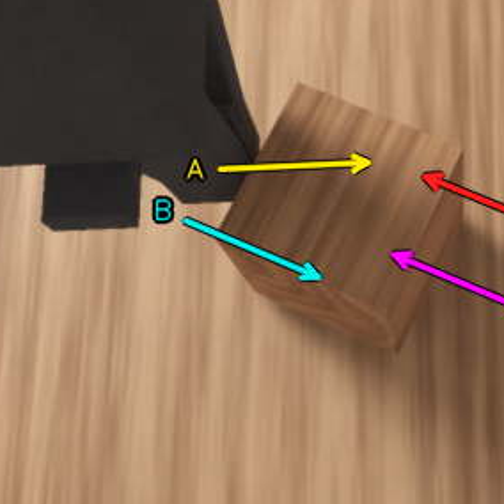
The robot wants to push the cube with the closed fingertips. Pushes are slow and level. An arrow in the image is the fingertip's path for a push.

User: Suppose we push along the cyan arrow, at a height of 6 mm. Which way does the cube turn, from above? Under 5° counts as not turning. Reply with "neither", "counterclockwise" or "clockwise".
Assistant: counterclockwise

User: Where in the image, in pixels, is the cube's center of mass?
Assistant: (350, 226)

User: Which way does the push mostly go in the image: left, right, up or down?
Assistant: right

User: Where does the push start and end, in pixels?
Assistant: From (185, 220) to (317, 276)
